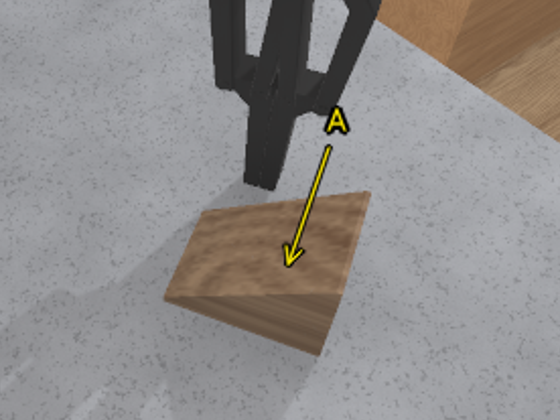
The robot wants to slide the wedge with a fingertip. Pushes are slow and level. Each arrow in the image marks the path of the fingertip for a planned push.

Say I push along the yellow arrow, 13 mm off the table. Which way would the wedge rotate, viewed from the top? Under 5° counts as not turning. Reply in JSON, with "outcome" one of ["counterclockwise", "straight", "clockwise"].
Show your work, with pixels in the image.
The push goes from (328, 147) to (288, 263).
In the image, it goes mostly down.
The center of mass is at (283, 267). Projected to the push's height, it's at (282, 271).
The push's line passes through the center of mass.
Pushing down, through the center of mass, slides it with almost no turn.
Answer: {"outcome": "straight"}
